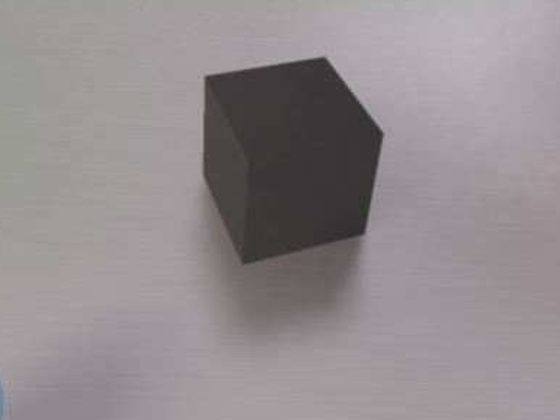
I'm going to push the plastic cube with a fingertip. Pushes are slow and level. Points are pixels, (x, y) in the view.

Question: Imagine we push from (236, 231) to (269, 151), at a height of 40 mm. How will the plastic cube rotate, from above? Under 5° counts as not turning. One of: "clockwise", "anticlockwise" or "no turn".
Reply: clockwise
